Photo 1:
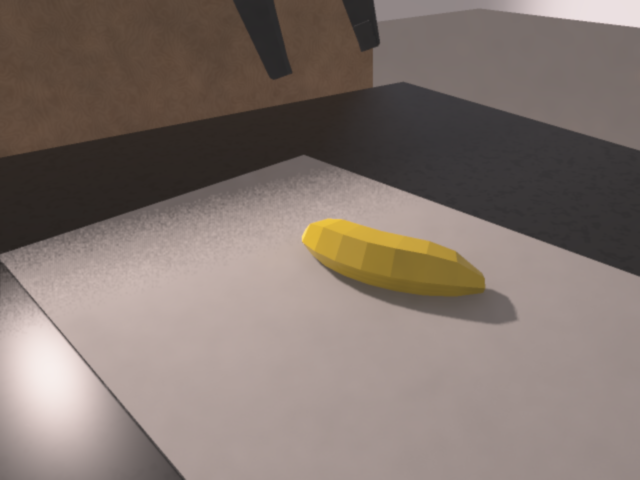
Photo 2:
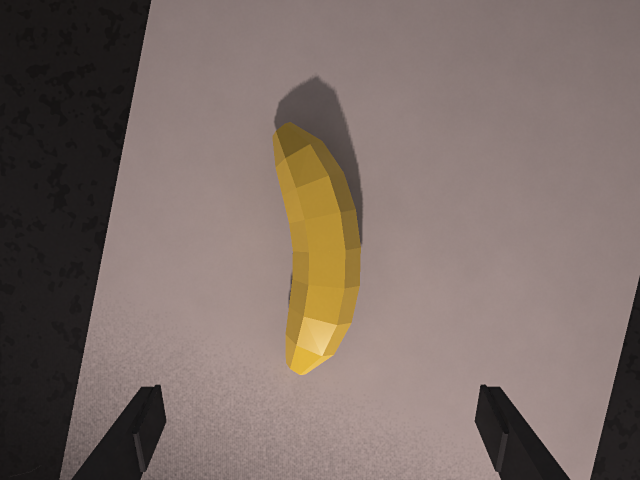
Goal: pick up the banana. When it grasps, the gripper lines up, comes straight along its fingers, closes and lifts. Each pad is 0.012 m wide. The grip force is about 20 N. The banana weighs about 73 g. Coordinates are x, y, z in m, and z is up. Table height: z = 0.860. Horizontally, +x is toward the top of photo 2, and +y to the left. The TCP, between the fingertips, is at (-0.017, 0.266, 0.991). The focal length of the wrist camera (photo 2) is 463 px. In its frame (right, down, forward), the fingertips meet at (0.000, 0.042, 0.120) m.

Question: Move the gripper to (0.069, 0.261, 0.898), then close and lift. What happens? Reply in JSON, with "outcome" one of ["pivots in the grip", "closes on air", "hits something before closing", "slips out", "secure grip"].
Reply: {"outcome": "closes on air"}
